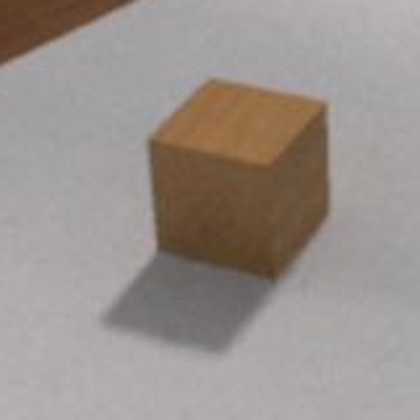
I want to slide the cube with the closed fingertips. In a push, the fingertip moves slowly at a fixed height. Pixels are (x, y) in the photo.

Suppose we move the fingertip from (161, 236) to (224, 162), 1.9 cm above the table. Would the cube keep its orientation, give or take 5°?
Yes.
